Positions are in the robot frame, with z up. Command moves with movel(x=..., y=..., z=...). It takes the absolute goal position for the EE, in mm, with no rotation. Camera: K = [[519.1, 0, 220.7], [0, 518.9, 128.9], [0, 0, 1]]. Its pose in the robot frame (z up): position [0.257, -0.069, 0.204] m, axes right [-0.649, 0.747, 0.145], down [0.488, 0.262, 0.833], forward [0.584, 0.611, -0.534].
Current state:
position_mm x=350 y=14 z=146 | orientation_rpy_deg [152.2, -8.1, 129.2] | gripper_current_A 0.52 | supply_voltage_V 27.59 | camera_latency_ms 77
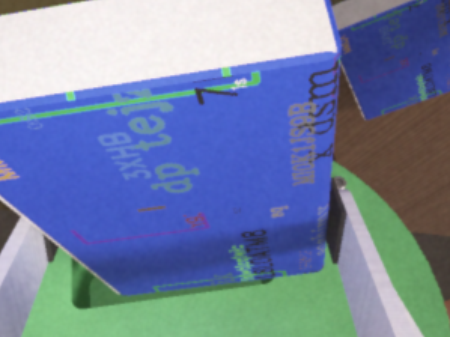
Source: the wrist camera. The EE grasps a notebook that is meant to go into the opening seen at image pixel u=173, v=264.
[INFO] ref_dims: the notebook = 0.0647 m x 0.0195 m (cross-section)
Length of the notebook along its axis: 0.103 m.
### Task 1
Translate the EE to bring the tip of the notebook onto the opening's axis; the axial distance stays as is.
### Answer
movel(x=359, y=3, z=144)
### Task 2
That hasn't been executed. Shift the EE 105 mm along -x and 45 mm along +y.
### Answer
movel(x=245, y=59, z=146)
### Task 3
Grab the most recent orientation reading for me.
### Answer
[152.2, -8.1, 129.2]
